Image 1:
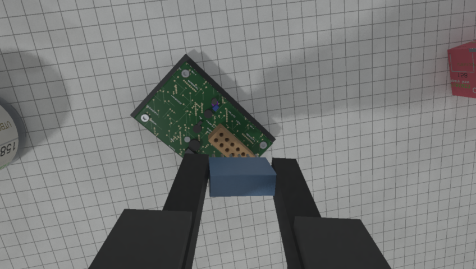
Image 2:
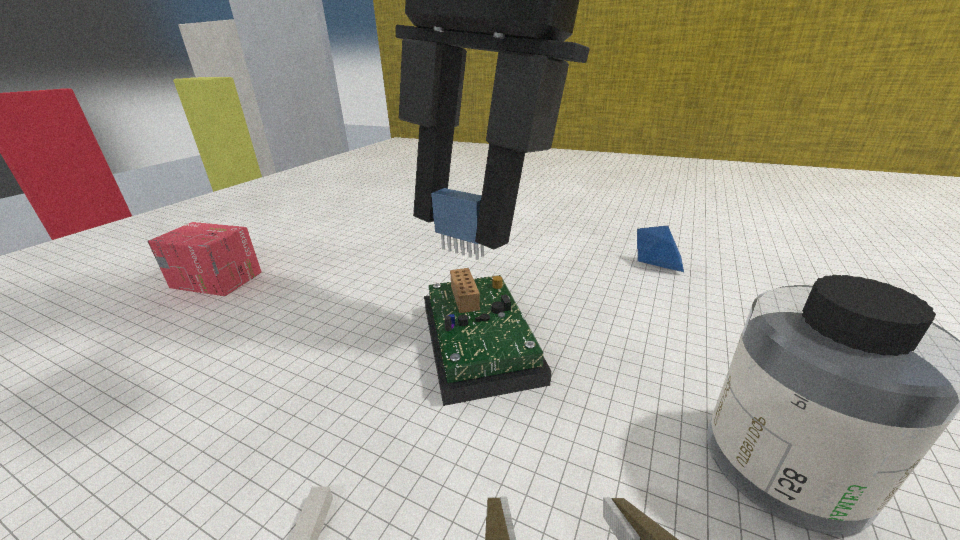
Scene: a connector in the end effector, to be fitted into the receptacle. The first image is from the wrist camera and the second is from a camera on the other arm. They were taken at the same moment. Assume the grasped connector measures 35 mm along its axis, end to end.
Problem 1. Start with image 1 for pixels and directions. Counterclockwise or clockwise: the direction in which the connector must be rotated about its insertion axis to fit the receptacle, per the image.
clockwise
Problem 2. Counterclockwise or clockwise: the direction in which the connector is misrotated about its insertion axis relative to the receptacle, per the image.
counterclockwise
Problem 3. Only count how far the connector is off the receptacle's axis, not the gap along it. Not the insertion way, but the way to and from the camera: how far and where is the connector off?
1.2 mm too close to the camera
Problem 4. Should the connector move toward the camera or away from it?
away
